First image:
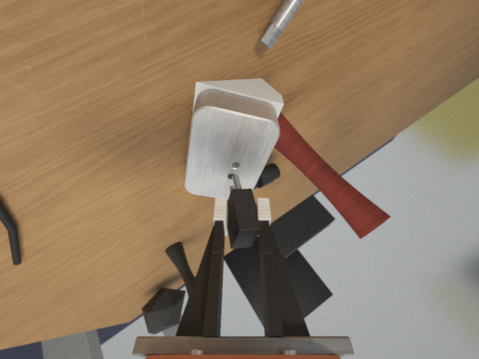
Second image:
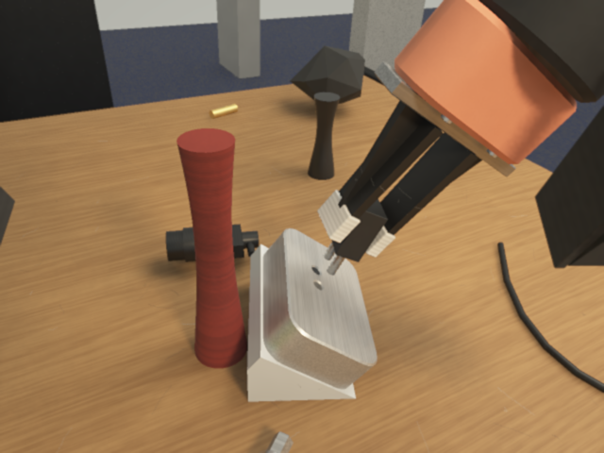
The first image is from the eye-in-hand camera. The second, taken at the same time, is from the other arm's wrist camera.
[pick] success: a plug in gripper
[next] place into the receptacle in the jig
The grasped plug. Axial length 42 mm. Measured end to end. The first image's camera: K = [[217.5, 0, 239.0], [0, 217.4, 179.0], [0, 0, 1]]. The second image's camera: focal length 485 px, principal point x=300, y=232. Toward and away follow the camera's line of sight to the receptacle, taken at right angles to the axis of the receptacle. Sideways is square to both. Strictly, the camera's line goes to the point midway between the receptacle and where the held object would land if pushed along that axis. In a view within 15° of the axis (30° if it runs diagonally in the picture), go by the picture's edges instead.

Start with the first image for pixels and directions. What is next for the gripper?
Tilt the plug's back end 10.6° left and 3.0° to the near side, pivoting on its leading end. Turn it 2.2° clockwise, as seen from its back end. Then slide it straight in.

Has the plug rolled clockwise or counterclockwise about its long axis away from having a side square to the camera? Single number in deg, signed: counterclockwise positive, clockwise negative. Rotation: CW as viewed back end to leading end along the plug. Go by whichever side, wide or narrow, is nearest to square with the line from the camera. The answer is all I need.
-18.7

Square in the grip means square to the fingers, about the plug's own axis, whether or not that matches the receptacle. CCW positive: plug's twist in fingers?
-12.7°
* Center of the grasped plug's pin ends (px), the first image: x=233, y=182
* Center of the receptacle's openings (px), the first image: x=233, y=171
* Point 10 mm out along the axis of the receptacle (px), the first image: x=233, y=182
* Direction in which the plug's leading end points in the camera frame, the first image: [-0.18, -0.78, 0.60]
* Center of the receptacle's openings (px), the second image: x=317, y=277
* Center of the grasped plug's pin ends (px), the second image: x=328, y=264
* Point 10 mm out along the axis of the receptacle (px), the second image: x=329, y=265
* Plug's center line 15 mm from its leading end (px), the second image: x=342, y=243
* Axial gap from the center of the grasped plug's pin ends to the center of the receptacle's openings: 10 mm
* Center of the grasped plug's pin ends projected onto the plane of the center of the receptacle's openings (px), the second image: x=317, y=276
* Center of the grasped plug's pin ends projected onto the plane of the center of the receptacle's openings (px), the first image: x=233, y=171
